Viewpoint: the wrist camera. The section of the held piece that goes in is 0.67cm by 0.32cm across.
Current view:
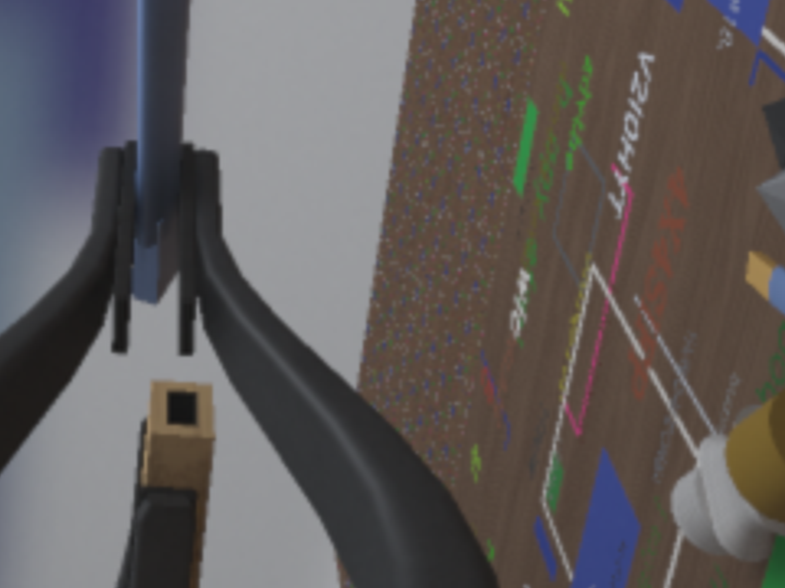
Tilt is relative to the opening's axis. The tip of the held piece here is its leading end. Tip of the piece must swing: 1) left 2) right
1

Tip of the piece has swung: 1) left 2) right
2

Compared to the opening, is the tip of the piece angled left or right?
Right.

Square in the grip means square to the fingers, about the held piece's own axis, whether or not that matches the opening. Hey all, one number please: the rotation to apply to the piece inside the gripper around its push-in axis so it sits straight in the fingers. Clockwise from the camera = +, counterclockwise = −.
-22°

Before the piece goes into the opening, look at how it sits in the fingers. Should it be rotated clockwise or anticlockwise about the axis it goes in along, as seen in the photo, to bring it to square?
It should be rotated anticlockwise.

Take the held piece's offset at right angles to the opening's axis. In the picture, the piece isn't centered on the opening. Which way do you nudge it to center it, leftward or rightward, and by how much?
Rightward, 4.9 mm

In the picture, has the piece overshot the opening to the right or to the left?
It has overshot to the left.

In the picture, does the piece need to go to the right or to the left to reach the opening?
It needs to go to the right.

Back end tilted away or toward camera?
toward

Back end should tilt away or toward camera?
away

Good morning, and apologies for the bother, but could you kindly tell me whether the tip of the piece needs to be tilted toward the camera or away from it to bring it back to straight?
Toward

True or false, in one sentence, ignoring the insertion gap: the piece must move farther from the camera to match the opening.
True, it must move farther from the camera.

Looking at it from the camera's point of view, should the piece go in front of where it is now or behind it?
behind

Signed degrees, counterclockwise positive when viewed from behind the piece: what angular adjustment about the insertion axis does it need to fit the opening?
+22
